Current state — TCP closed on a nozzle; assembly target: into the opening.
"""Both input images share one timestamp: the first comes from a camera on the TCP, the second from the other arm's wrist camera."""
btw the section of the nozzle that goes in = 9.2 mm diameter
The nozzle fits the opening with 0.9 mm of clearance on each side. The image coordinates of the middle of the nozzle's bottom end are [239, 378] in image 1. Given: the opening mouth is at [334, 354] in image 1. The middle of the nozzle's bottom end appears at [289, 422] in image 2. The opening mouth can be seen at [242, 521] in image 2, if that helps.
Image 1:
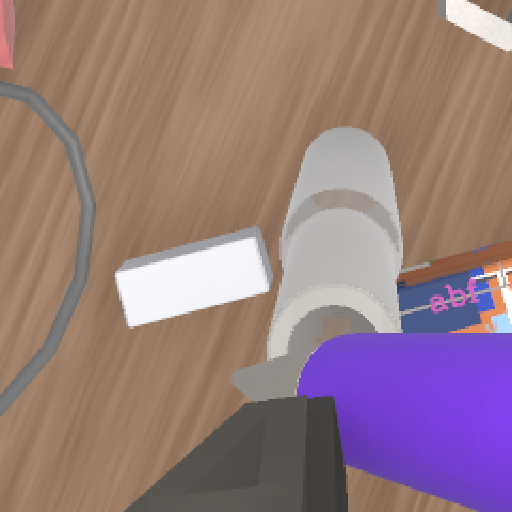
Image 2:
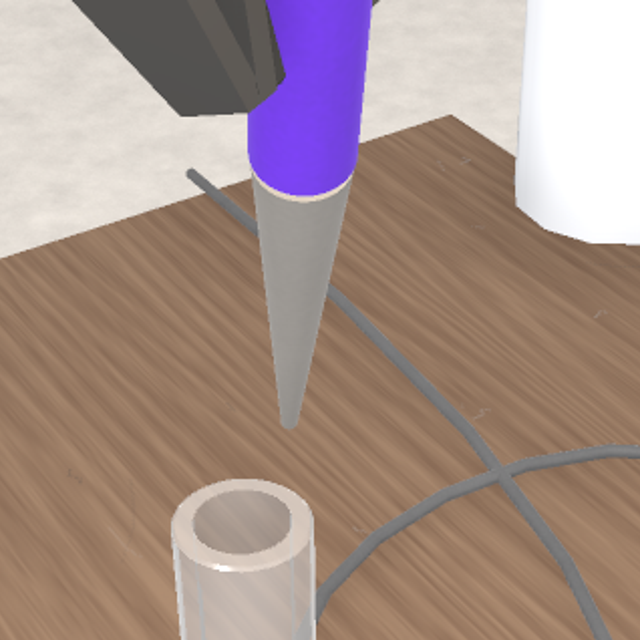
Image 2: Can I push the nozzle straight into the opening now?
No. Tilt the nozzle's tail end 23 degrees to the far side, pivoting on its leading end. Move the nozzle 5.7 mm left and 8.8 mm to the near side. Then slide it straight in.
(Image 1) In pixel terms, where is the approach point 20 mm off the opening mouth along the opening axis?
[331, 413]
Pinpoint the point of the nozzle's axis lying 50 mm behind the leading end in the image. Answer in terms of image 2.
[304, 119]
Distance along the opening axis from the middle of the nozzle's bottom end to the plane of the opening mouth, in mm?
6.8 mm
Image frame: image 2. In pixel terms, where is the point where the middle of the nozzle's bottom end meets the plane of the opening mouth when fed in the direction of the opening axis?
[290, 470]
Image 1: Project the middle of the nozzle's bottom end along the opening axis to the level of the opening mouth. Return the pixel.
[244, 360]
